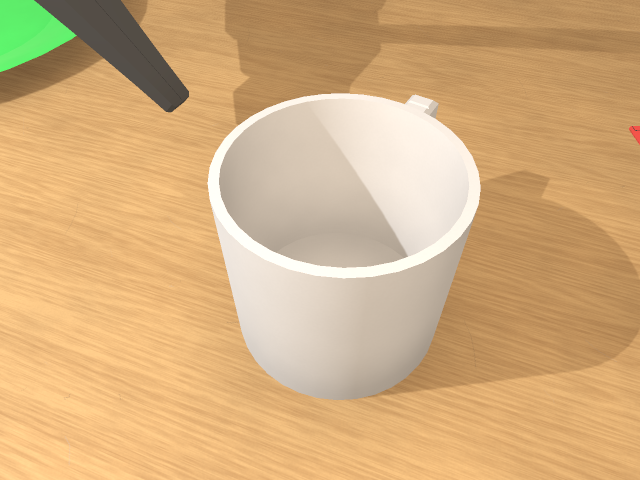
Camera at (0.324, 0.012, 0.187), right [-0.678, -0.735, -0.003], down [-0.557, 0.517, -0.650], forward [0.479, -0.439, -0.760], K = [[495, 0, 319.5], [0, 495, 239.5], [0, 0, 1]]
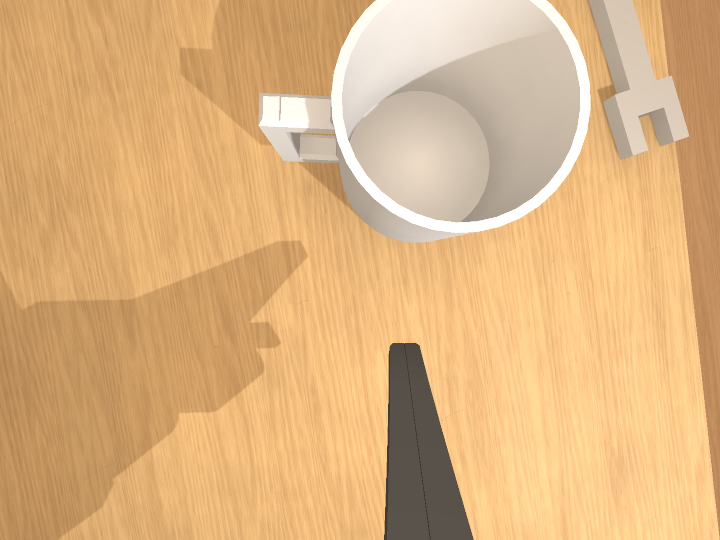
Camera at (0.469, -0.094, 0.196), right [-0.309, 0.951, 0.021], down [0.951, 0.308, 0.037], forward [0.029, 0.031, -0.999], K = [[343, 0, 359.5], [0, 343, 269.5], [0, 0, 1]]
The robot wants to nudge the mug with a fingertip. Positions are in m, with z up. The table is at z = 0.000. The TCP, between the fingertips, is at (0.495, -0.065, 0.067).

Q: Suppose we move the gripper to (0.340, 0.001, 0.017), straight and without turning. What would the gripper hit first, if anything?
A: The mug

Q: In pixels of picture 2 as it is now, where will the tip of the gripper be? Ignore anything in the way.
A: (603, 76)

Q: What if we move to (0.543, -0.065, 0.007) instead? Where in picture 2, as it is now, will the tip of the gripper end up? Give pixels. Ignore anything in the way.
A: (360, 399)

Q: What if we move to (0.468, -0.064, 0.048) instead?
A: (417, 276)

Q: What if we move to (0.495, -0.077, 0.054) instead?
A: (372, 330)

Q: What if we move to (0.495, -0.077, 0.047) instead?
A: (371, 326)

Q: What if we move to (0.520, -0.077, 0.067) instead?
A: (352, 399)

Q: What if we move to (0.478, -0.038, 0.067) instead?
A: (485, 325)

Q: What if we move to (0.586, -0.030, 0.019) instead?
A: (399, 504)

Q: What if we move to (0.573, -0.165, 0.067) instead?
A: (88, 460)
